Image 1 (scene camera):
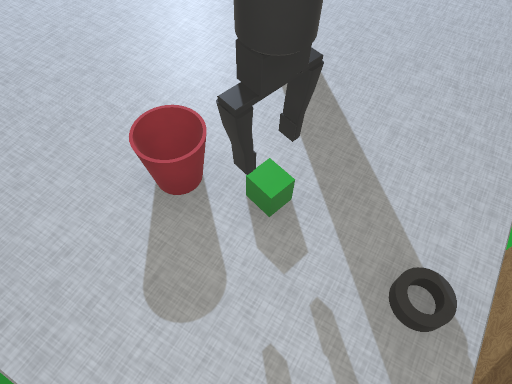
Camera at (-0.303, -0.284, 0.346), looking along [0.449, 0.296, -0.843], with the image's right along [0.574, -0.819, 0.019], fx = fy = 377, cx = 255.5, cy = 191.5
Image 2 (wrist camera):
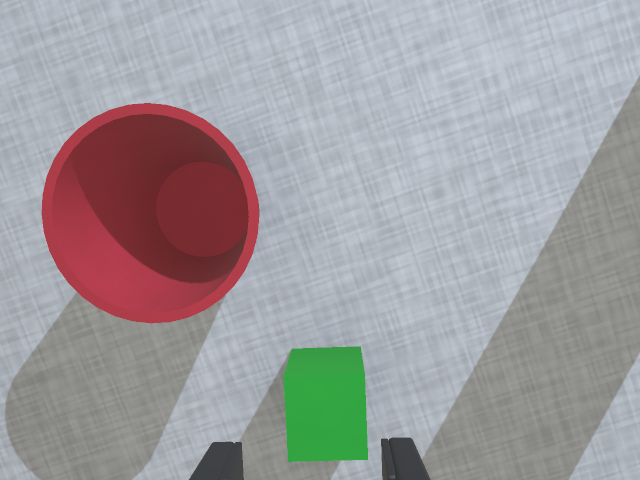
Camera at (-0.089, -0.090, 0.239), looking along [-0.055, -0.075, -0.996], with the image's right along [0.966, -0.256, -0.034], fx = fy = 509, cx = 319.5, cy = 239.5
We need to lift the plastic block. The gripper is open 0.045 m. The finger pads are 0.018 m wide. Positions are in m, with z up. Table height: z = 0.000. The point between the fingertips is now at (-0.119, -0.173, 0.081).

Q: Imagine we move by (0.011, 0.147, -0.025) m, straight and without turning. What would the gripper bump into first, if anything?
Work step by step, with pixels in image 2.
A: Path of the gripper's tip: (312, 466) to (239, 31)
Height above the table: 0.081 m to 0.056 m
After 0.057 m, a finger hits the cup at (215, 288).
Answer: The cup
